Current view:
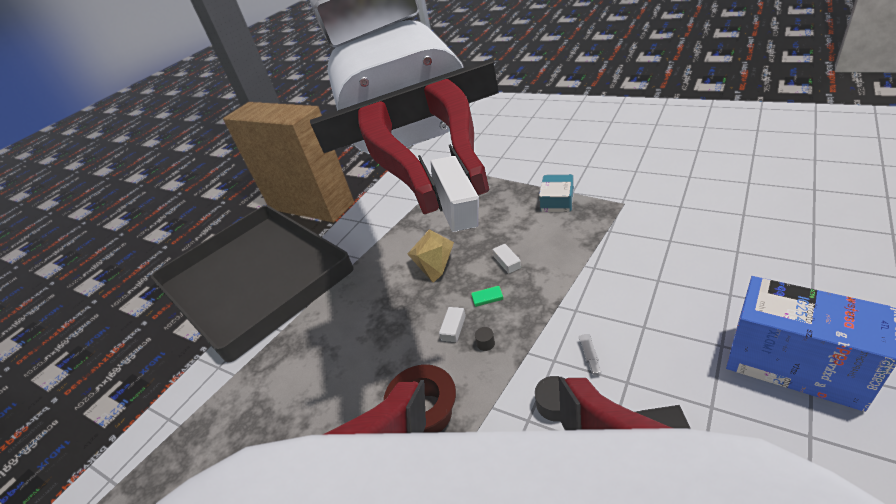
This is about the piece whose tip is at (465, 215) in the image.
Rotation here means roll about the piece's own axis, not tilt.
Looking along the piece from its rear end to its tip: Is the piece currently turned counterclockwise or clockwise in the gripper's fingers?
Counterclockwise

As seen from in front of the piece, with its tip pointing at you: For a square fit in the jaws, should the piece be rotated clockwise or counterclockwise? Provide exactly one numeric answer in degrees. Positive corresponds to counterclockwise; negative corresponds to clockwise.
10

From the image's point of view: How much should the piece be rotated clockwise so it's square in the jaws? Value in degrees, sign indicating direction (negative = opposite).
-10

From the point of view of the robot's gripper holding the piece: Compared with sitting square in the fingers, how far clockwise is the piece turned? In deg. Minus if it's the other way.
-10
